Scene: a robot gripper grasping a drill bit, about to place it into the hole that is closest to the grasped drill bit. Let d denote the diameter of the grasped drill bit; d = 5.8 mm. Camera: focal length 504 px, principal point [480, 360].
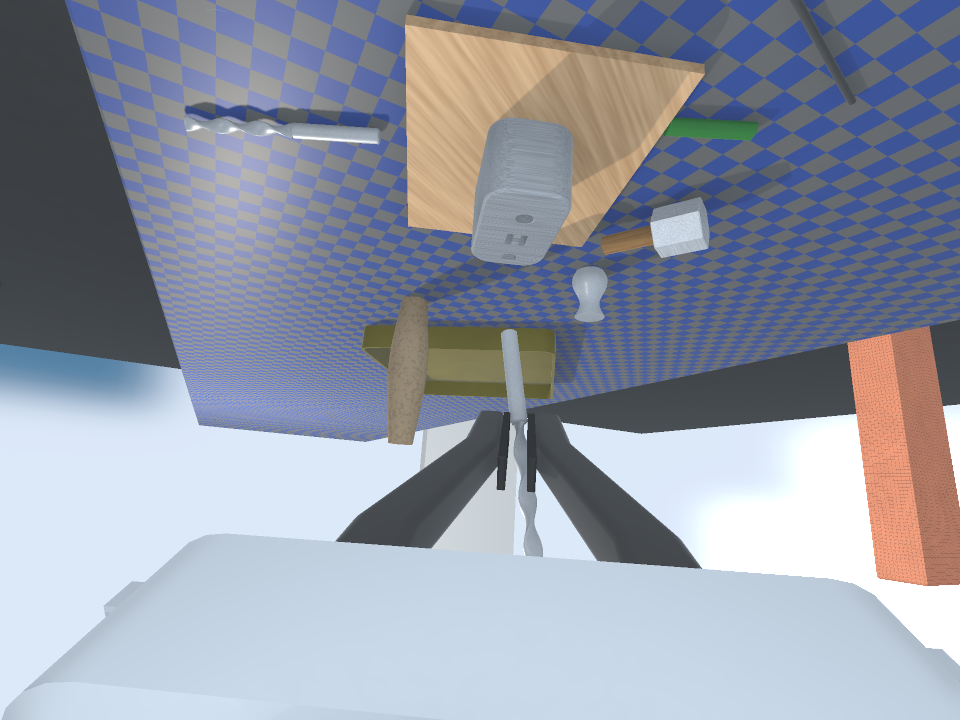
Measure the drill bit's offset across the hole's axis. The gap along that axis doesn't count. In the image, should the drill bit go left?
No
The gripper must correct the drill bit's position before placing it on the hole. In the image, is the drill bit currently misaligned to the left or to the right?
To the left
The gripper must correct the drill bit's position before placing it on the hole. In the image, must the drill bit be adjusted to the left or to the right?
To the right
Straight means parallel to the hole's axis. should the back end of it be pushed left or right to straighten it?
left
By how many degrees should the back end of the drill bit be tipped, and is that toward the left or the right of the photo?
8°, toward the left.
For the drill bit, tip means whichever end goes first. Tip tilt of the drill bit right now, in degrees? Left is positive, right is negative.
+8°
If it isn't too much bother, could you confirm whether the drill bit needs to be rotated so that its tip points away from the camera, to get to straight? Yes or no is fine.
No
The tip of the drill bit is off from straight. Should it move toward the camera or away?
toward
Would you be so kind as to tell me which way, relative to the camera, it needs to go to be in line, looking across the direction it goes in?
Away from the camera
